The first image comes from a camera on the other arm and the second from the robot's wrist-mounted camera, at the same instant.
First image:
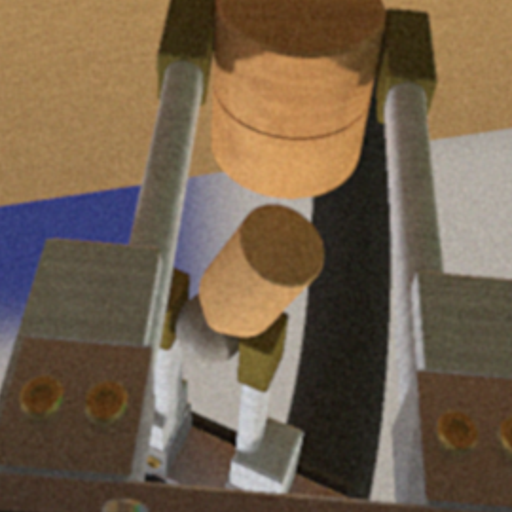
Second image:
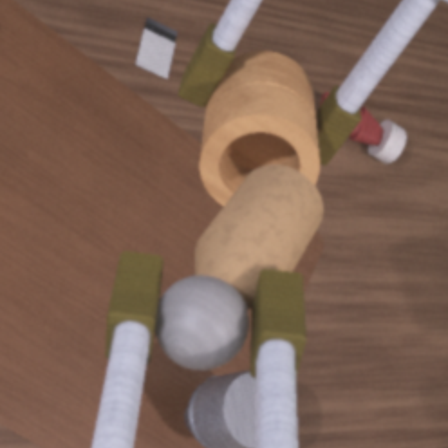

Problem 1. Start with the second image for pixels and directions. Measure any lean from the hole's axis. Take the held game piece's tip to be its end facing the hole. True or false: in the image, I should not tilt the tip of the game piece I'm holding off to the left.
False
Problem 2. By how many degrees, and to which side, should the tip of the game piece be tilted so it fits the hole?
20° to the left
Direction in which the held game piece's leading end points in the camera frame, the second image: [0.42, -0.58, 0.70]
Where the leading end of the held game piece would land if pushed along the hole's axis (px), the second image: [280, 147]
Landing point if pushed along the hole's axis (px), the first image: [292, 169]
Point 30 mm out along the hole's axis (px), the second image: [258, 231]
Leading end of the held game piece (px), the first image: [283, 243]
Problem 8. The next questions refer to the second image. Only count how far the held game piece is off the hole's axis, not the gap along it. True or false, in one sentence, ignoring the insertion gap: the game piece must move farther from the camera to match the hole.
True, it must move farther from the camera.
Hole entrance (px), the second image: [259, 167]
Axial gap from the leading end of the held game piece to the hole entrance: 27 mm
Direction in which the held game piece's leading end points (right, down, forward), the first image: [0.40, -0.63, -0.66]
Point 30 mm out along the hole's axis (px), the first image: [276, 224]
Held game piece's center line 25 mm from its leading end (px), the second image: [246, 255]
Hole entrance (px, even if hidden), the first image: [285, 141]
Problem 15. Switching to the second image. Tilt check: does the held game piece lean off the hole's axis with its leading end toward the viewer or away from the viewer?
Away
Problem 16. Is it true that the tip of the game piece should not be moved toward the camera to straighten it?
No
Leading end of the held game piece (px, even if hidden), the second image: [281, 202]
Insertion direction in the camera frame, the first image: [0.08, -0.78, -0.62]
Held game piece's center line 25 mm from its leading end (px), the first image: [245, 287]
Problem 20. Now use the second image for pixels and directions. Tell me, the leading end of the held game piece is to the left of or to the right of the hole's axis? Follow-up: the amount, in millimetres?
6 mm right
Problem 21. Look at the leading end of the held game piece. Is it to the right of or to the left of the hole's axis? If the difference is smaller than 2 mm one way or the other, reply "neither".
Right
